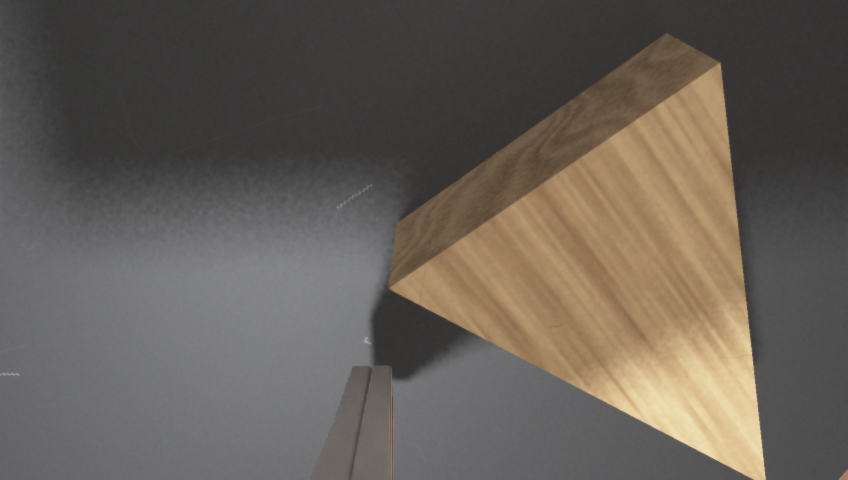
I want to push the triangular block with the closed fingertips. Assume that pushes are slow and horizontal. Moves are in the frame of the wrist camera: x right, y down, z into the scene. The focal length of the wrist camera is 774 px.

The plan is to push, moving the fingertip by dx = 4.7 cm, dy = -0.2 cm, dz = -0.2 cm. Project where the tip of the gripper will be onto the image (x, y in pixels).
(713, 383)

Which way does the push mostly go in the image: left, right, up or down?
right

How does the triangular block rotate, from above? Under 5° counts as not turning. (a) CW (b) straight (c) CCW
c

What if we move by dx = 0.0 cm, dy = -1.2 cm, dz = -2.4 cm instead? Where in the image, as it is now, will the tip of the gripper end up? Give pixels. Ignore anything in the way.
(360, 325)

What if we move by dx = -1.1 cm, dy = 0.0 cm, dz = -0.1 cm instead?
(297, 394)
